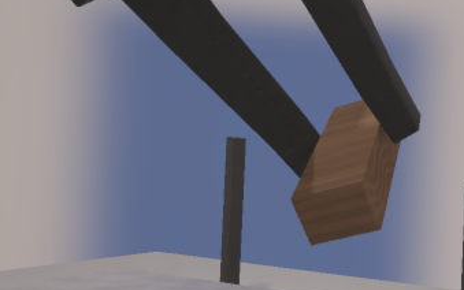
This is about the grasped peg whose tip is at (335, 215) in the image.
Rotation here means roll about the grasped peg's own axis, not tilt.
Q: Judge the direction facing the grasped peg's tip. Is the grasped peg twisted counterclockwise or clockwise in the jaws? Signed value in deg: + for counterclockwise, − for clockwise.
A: -15
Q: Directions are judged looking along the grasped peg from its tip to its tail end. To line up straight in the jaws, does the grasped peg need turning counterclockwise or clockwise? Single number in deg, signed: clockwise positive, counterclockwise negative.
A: -15
